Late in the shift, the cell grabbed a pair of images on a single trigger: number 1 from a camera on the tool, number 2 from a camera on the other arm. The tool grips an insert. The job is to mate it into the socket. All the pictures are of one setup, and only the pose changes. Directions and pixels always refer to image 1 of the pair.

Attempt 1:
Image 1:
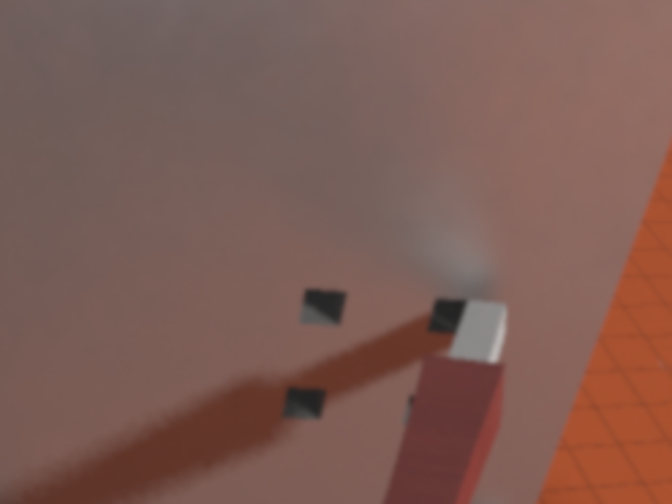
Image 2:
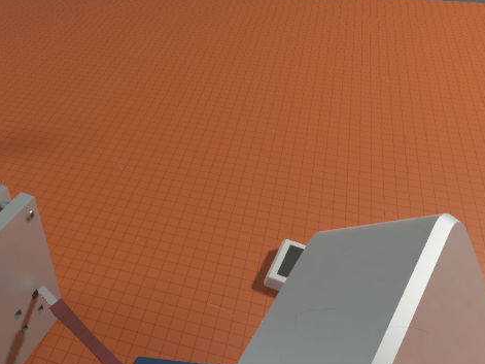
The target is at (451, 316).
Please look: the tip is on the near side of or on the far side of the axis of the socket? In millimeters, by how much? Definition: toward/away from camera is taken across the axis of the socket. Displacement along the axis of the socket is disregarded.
Near side, 0.2 mm
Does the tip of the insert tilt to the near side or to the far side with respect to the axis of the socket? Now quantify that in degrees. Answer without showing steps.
Far side, 14 degrees
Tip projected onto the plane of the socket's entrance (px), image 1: (482, 305)
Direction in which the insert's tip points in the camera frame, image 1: [0.25, -0.56, 0.79]

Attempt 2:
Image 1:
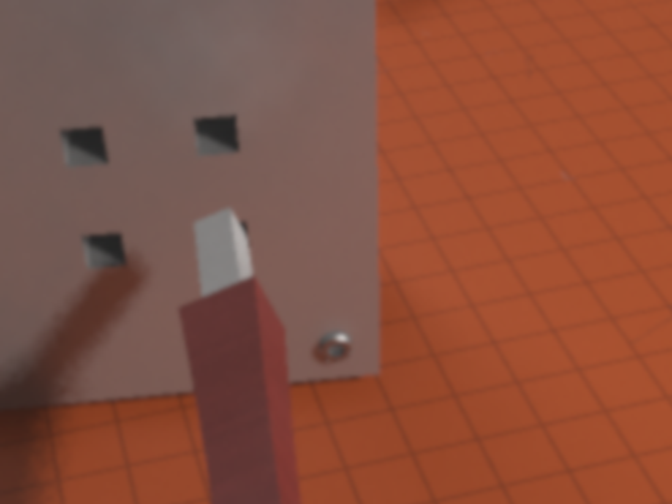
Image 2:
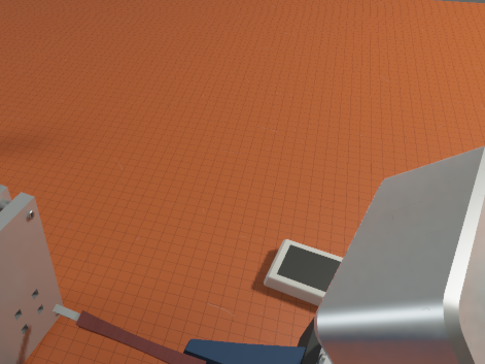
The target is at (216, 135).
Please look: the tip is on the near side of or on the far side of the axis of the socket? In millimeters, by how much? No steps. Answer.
Far side, 3.5 mm
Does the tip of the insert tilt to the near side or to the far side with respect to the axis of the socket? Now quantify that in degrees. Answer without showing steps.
0 degrees
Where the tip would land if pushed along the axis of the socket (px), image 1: (215, 164)
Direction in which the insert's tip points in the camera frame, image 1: [-0.13, -0.69, 0.71]

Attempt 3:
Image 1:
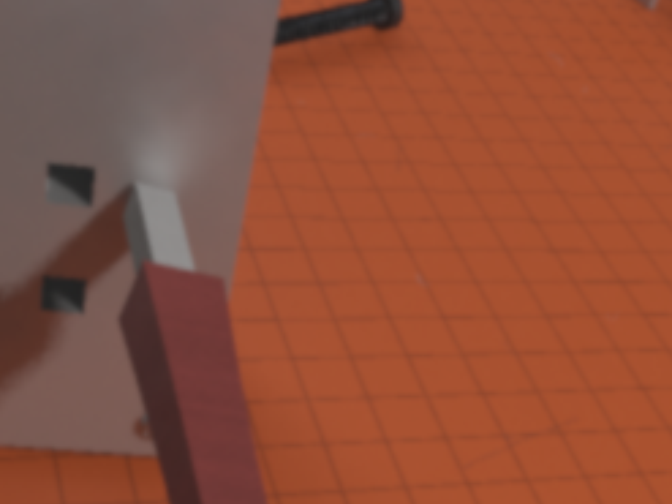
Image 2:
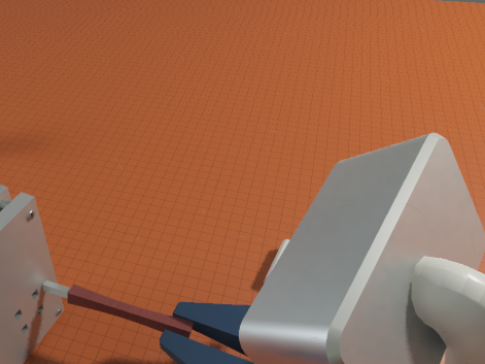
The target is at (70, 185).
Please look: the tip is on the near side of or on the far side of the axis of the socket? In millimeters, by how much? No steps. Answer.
Far side, 1.1 mm
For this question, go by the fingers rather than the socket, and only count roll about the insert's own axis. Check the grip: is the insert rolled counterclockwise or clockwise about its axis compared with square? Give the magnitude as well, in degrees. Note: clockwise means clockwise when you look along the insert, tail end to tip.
Clockwise, 27 degrees
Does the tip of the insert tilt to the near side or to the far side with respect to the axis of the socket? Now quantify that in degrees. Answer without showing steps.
Near side, 2 degrees
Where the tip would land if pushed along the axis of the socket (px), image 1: (148, 200)
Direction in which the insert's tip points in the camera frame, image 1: [-0.23, -0.72, 0.66]
